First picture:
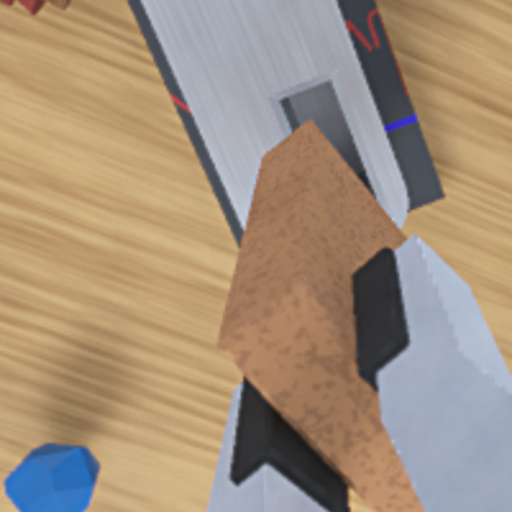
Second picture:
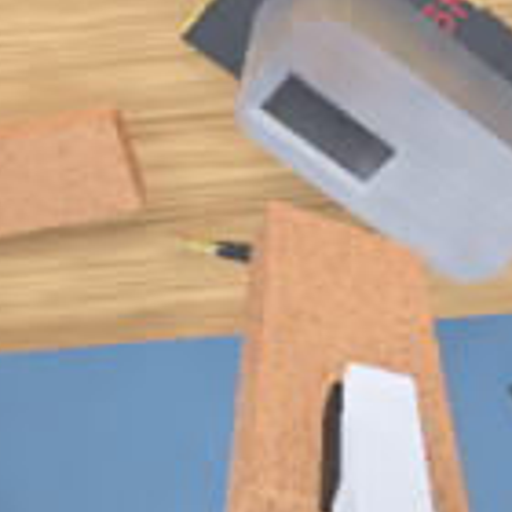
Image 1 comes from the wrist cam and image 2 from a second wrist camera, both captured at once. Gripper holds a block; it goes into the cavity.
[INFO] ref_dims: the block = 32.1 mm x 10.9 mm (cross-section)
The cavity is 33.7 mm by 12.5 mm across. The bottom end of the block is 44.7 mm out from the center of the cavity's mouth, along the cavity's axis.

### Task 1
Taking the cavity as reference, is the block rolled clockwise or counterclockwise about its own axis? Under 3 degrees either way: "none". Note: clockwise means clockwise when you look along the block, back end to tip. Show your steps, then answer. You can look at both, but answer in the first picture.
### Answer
Across its tip, its midline runs from [323, 218] to [361, 189]
Matched to the cavity, that would run from [319, 212] to [365, 195]
So it's rolled about 17° counterclockwise
Final answer: Counterclockwise

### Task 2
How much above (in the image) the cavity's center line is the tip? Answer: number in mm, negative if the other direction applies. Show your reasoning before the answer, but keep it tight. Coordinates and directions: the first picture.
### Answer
Tip at [342, 203], cavity at [332, 159]
Gap along the axis ≈ 44.7 mm
Pushed straight in, it lands at [329, 150]
Its miss has a component of 9.7 px up in the image
Scale that way ≈ 4.28 px/mm
Offset = 9.7 / 4.28 = 2.3 mm
Final answer: +2.3

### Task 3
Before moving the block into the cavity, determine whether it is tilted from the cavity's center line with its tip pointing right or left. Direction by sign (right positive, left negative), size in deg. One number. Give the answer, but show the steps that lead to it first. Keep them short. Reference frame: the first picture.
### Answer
Tip at [342, 203]
50 mm back along its center line: [349, 319]
If it were straight, that would be at [367, 308]
The difference has a component of 18.0 px left
At about 7.59 px/mm, that's 18.0 / 7.59 = 2.4 mm
Its back end leans asin(2.4 / 50) = 3° that way, so its tip points right
Final answer: +3

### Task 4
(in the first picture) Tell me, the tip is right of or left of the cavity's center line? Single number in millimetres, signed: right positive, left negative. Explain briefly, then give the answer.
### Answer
Tip at [342, 203], cavity at [332, 159]
Gap along the axis ≈ 44.7 mm
Pushed straight in, it lands at [329, 150]
Its miss has a component of 3.1 px left
Scale that way ≈ 4.36 px/mm
Offset = 3.1 / 4.36 = 0.7 mm
Final answer: -0.7

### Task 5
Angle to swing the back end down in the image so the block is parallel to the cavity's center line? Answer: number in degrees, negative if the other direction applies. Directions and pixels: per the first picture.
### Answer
-2

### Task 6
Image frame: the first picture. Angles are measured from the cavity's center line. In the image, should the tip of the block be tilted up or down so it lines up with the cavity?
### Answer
down

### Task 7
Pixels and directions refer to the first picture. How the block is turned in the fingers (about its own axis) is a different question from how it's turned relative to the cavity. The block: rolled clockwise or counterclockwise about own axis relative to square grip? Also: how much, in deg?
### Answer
6 degrees clockwise
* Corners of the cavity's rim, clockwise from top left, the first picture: [279, 101], [331, 80], [383, 215], [333, 234]
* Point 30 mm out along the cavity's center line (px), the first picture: [341, 194]
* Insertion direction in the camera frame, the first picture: [-0.08, -0.33, 0.94]
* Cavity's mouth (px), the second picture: [328, 133]
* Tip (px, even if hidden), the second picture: [335, 244]
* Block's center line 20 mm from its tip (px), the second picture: [338, 301]
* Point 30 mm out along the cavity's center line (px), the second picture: [327, 199]
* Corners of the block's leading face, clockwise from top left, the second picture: [274, 202], [412, 249], [394, 284], [258, 238]
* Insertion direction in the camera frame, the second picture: [-0.01, -0.41, 0.91]
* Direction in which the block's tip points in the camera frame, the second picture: [-0.04, -0.37, 0.93]
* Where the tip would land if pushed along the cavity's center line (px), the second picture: [336, 139]
